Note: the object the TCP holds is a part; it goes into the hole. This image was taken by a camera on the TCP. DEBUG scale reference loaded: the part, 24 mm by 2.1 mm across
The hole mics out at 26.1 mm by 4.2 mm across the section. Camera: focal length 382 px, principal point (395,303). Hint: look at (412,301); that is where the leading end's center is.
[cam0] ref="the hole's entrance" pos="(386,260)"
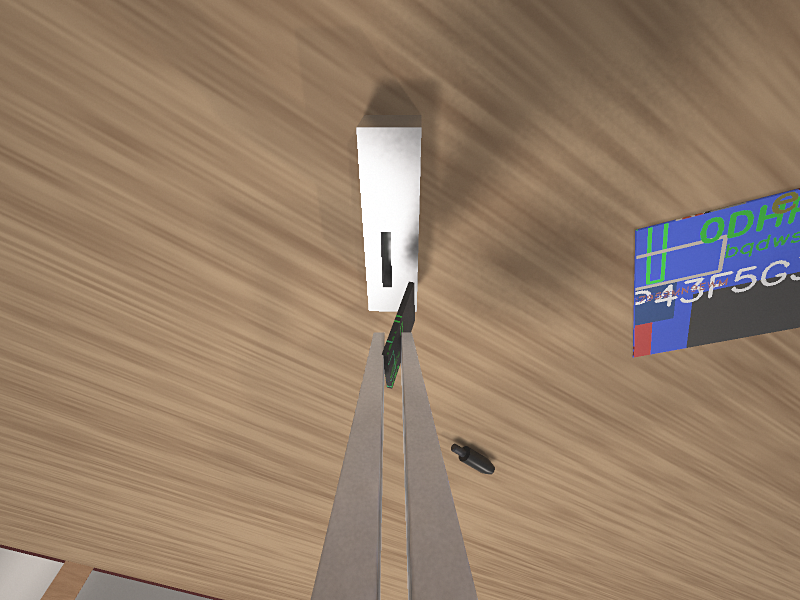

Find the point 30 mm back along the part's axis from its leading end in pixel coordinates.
(388,368)
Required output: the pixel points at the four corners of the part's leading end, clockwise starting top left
(408,281), (414,282), (415,320), (410,319)
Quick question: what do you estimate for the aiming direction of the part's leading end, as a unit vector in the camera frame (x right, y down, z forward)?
[0.29, -0.77, 0.57]
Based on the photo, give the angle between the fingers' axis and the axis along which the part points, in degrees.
27°
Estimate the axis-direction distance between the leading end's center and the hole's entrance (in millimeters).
15.1 mm
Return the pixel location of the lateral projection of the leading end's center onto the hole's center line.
(383,281)
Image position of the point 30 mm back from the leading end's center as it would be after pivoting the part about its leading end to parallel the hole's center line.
(410,356)
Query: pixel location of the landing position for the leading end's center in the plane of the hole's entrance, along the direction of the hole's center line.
(412,280)
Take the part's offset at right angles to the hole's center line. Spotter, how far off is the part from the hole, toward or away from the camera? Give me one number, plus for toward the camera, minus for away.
-8.4 mm
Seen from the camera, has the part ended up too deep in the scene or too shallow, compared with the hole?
Too deep
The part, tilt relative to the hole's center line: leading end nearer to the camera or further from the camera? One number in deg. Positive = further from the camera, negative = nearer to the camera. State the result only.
-17
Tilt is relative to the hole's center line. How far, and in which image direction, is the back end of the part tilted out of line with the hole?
13° to the left
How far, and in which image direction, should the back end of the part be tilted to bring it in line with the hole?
13° to the right
